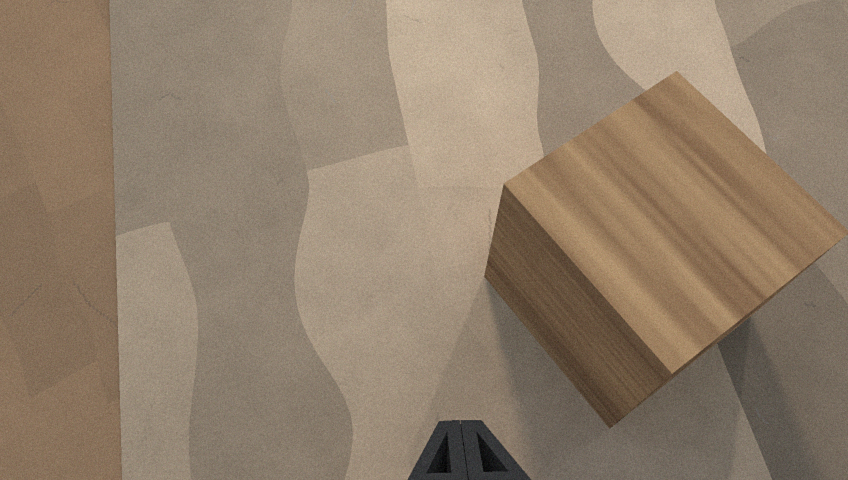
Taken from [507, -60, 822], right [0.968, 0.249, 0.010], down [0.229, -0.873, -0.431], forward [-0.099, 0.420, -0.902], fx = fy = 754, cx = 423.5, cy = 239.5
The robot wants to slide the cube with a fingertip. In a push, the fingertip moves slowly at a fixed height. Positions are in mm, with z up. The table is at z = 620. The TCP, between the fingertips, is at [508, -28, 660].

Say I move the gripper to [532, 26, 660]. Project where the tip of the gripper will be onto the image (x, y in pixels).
[609, 242]

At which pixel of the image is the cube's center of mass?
[641, 257]

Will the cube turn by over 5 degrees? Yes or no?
Yes

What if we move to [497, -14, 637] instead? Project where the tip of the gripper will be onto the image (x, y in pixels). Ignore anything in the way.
[423, 388]

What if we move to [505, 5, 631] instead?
[469, 333]

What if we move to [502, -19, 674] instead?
[444, 372]
